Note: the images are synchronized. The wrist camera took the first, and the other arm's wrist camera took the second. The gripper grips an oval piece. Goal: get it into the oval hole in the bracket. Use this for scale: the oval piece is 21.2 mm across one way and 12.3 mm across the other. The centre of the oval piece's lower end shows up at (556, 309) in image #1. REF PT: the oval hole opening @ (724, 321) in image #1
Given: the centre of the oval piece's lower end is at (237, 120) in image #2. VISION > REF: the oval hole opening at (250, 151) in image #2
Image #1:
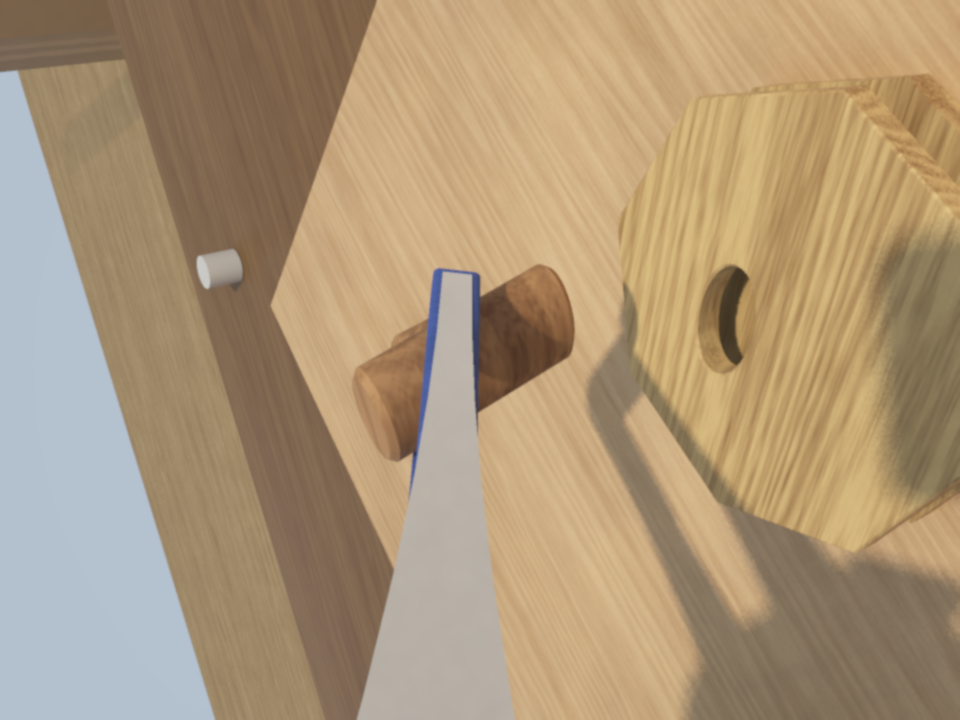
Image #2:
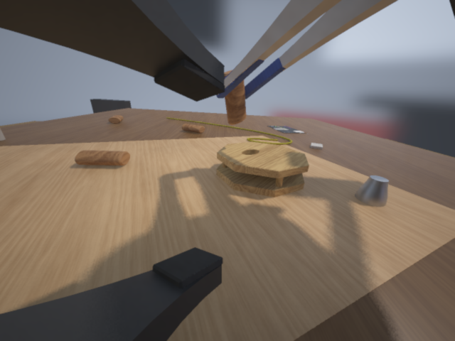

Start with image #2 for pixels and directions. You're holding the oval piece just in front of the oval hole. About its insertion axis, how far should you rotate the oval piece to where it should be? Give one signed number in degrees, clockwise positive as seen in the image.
-3°
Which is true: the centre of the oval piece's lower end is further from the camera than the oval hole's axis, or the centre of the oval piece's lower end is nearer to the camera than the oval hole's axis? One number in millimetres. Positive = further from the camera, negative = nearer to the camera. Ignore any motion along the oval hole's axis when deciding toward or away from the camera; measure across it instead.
9
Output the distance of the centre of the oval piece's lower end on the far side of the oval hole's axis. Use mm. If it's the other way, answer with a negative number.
9
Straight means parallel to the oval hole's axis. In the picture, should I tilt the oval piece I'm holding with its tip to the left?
Yes
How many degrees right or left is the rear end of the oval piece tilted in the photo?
9° left.
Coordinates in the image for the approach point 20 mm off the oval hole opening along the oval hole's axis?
(253, 128)
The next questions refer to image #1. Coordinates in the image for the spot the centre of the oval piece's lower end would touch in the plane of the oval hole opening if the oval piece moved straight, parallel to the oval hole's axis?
(661, 279)
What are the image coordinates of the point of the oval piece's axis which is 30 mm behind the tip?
(413, 394)
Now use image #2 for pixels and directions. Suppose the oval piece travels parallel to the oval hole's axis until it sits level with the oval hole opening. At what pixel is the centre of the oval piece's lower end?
(235, 147)
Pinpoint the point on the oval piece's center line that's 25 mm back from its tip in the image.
(234, 90)
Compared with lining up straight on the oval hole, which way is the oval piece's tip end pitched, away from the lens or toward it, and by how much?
Away from the lens, 15°
